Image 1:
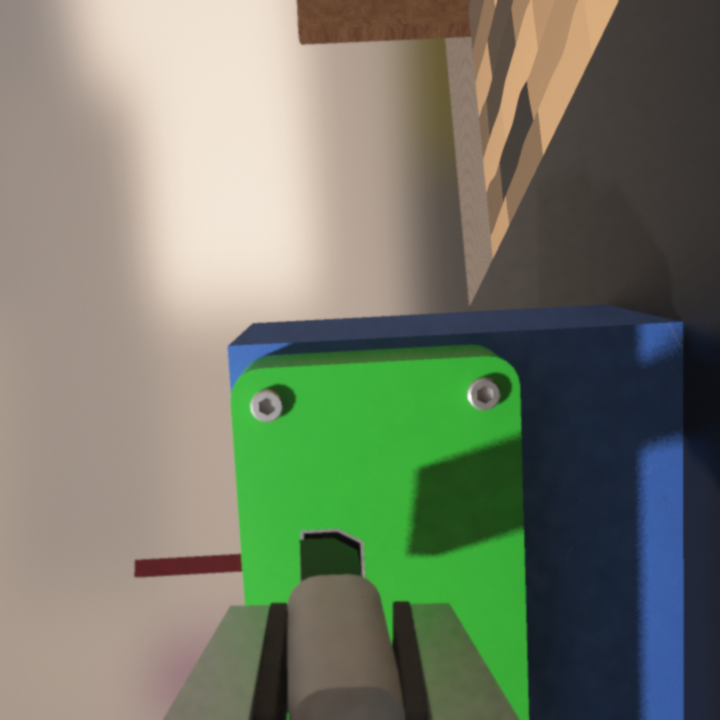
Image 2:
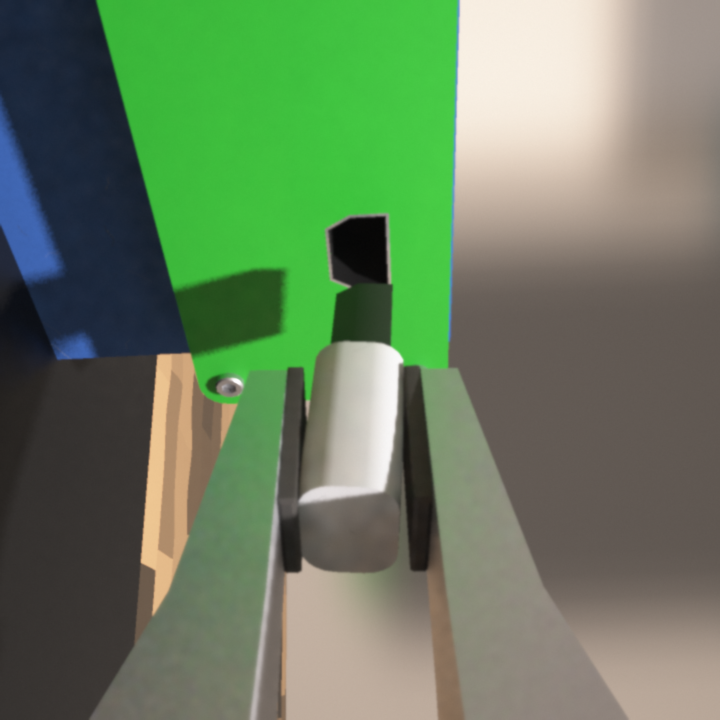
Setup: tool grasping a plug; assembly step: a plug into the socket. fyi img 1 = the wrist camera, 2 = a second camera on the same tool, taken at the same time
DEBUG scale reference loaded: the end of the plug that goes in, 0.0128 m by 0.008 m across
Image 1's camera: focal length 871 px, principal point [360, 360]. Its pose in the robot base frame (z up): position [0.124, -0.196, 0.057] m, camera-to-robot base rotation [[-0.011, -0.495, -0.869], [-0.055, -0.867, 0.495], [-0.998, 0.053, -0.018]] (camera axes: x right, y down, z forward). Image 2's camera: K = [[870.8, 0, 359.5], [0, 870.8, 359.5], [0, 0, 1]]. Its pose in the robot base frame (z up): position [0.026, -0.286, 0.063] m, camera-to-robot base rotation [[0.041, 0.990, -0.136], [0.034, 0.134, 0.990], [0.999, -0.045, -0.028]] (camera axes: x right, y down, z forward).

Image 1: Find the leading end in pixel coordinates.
[328, 580]
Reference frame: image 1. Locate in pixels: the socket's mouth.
[333, 574]
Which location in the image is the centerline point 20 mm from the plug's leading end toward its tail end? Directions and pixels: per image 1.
[337, 657]
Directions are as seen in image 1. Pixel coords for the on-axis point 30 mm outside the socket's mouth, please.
[332, 668]
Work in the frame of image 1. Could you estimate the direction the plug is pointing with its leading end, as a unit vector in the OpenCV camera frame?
[-0.08, -0.20, 0.98]
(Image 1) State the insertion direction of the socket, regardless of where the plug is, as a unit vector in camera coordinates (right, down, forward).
[-0.02, -0.13, 0.99]
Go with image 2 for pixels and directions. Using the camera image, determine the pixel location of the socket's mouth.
[358, 253]
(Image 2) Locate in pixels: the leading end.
[364, 318]
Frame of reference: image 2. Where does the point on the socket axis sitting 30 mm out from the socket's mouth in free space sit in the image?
[361, 400]
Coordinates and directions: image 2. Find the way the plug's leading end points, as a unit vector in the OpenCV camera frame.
[0.05, -0.65, 0.75]
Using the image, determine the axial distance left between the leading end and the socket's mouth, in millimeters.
10.9
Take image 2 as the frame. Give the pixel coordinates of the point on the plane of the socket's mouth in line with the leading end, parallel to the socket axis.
[363, 270]
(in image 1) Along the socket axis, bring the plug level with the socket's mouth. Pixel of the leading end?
[329, 553]
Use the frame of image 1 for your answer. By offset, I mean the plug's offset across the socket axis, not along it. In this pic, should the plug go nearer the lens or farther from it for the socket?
Farther
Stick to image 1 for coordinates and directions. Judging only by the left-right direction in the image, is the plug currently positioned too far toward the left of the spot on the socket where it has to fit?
Yes
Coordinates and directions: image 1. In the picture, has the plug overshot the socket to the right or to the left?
It has overshot to the left.
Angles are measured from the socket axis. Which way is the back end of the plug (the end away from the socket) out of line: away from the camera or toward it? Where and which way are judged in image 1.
Away from the camera
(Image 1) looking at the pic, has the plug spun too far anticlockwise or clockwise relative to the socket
clockwise
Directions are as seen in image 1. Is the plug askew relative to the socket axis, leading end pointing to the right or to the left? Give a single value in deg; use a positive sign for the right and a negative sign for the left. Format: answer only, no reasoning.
-4
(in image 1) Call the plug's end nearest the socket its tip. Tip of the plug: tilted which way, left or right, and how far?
4° to the left
